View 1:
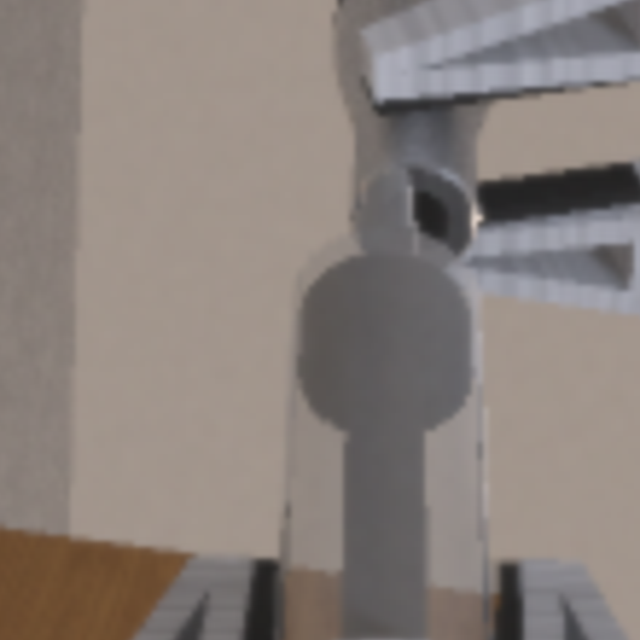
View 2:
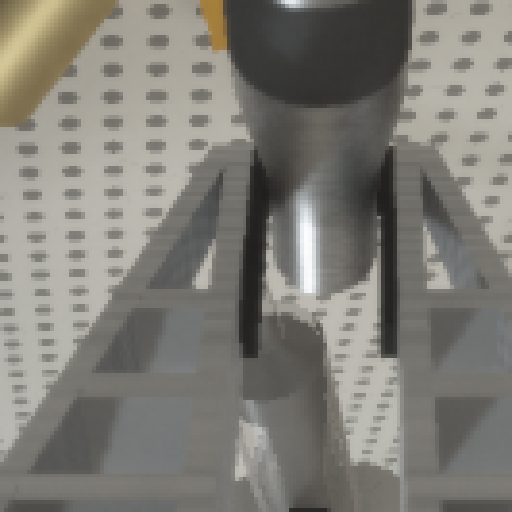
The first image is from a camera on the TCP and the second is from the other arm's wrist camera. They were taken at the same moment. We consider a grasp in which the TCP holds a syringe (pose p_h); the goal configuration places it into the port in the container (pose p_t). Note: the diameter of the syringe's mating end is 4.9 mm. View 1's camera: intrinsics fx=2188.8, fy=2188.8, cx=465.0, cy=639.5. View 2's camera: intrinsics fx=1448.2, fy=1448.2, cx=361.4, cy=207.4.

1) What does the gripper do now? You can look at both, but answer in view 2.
Swing the syringe's back end 6° to the left, pivoting on its tip. Move the syringe 0.83 cm to the right and 0.26 cm nearer to the camera. Then push it straight in.
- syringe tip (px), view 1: (386, 185)
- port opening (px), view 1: (414, 221)
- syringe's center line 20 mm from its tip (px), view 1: (385, 355)
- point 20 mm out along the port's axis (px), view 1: (411, 361)
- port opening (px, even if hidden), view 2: (325, 252)
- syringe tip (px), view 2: (248, 281)
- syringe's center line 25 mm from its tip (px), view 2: (279, 394)
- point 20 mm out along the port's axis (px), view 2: (327, 350)
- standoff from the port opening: 0.84 cm
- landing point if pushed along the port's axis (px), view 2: (244, 237)
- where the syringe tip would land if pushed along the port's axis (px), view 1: (388, 130)

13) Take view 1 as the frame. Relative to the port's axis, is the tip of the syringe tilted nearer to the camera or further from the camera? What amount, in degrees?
nearer, 6°

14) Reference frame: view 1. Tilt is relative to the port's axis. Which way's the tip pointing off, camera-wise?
Toward the camera.
